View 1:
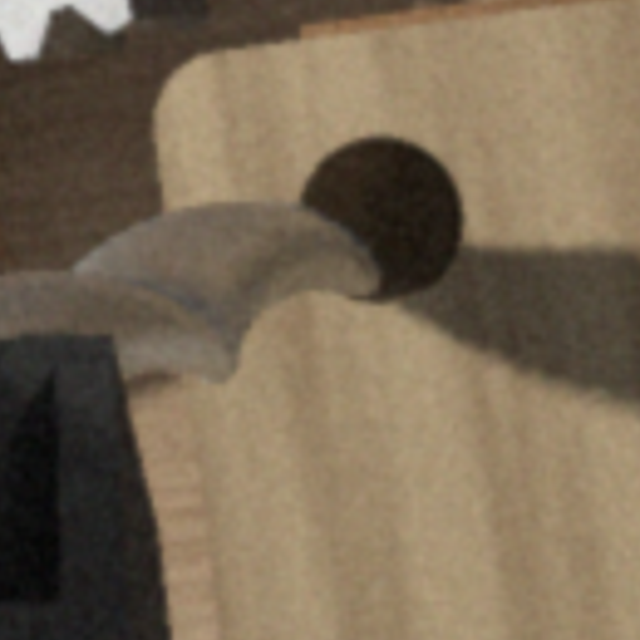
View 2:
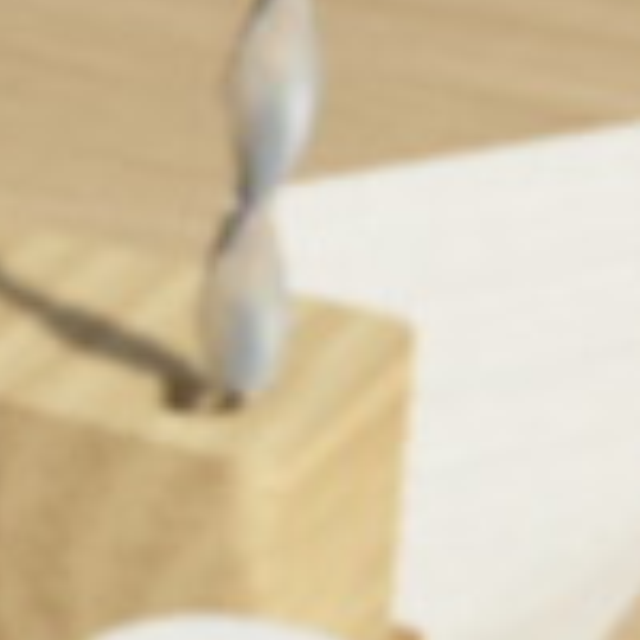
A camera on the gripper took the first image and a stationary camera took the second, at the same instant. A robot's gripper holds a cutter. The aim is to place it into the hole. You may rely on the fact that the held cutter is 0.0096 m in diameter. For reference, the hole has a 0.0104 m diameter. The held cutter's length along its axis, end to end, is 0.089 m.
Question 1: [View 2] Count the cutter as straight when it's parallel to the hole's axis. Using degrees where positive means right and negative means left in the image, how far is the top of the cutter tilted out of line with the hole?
3°
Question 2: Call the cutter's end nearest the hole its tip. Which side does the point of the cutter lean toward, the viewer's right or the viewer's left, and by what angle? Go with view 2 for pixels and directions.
The viewer's left, 3°
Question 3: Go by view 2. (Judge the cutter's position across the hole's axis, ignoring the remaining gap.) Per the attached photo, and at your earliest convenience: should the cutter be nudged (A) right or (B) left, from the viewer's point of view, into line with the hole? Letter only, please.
B
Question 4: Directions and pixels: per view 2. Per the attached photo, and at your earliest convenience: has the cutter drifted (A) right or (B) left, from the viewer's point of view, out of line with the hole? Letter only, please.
A
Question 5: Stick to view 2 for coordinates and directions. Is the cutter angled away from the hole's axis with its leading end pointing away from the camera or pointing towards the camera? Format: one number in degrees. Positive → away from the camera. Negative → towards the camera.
-2
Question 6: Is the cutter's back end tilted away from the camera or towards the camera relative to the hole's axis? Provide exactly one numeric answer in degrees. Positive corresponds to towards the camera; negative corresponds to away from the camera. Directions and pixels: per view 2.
-2
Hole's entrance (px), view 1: (380, 220)
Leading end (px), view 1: (310, 247)
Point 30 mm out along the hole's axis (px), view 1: (208, 274)
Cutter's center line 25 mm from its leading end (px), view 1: (141, 321)
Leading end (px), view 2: (232, 376)
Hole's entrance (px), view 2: (195, 398)
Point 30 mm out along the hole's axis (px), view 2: (214, 126)
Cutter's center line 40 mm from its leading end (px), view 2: (278, 9)
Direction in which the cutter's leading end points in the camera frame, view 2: [-0.08, 0.96, 0.26]
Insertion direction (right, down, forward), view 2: [-0.03, 0.96, 0.28]
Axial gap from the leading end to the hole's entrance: 2.9 mm
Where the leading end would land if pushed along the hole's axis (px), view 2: (231, 402)
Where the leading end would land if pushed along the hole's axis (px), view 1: (325, 242)
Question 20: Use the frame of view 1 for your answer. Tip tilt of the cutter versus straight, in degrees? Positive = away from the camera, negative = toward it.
-2°
